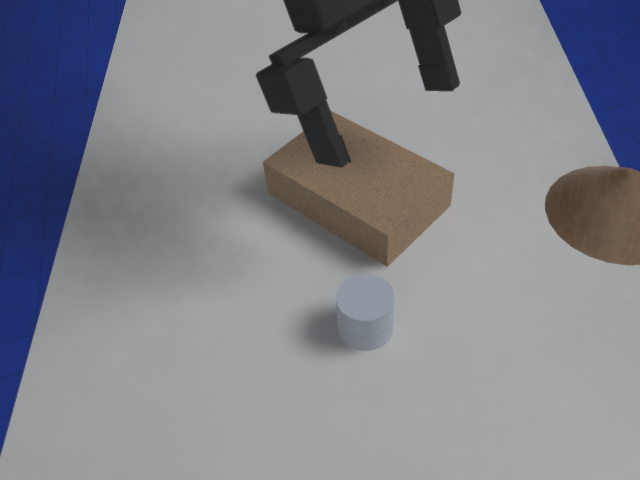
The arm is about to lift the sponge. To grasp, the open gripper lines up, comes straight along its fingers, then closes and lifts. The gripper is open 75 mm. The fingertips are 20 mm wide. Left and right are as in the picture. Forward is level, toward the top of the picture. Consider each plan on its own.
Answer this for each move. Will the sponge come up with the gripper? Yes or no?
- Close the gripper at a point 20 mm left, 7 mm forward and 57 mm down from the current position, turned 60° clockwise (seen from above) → No
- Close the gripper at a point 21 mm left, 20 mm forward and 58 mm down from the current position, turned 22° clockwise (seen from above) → No
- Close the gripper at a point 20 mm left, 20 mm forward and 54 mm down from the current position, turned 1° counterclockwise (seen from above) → Yes
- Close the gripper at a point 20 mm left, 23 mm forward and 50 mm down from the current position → Yes
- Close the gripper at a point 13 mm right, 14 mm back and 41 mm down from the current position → No
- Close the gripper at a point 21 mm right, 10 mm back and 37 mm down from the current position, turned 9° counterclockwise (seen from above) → No
